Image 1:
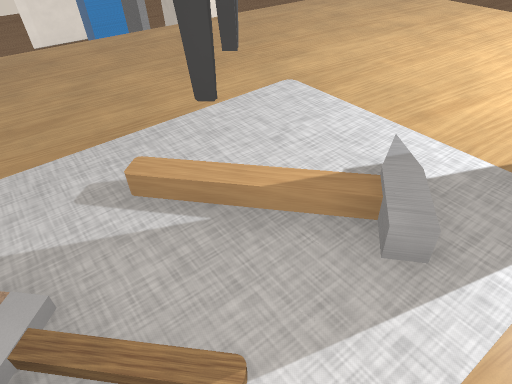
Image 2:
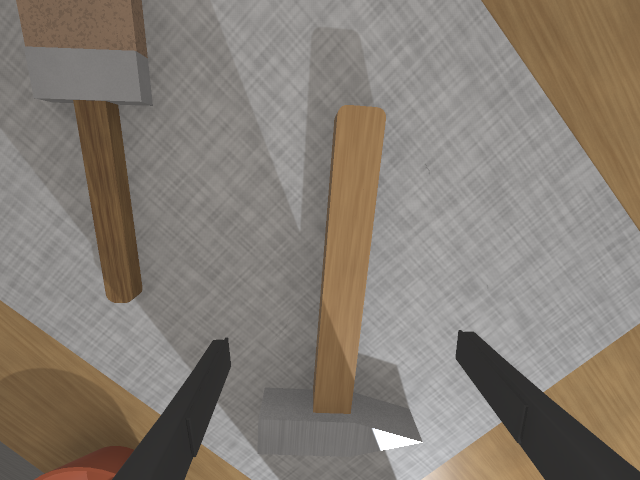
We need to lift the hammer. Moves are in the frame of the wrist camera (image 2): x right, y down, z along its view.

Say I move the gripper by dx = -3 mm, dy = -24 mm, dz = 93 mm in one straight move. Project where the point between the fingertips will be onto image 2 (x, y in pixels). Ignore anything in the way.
(328, 259)

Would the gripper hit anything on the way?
No

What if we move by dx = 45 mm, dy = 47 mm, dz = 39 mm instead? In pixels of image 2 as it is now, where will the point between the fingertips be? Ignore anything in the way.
(432, 417)

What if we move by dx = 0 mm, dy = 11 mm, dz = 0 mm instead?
(344, 379)
